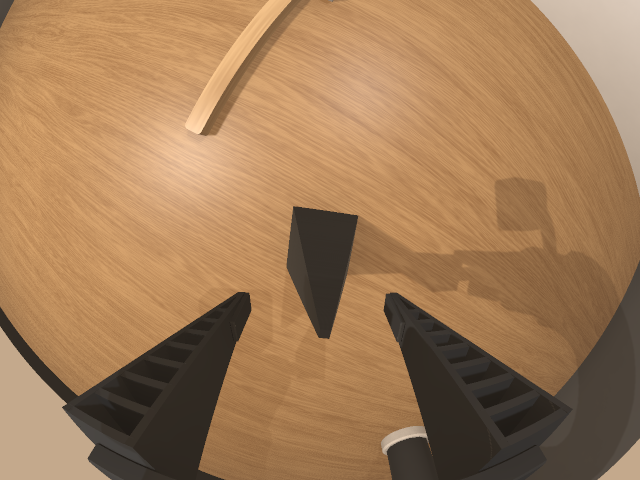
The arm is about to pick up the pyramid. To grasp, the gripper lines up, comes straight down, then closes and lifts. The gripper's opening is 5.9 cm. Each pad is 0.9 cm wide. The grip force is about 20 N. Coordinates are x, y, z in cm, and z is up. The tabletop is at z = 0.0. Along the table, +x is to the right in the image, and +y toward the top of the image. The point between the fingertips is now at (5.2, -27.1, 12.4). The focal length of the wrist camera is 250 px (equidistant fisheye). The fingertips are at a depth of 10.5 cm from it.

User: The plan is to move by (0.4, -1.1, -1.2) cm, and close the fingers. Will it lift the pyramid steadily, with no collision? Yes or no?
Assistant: Yes

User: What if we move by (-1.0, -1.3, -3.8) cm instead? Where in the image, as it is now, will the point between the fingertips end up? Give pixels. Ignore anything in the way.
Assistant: (300, 289)

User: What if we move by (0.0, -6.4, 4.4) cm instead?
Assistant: (318, 462)

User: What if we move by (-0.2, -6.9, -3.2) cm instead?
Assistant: (315, 364)

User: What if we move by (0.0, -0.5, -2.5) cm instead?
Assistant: (317, 287)

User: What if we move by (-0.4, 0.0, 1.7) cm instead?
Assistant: (306, 325)

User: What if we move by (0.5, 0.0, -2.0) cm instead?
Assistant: (327, 282)

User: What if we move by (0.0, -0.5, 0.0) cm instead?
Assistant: (317, 312)

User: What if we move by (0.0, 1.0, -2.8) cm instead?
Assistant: (317, 258)
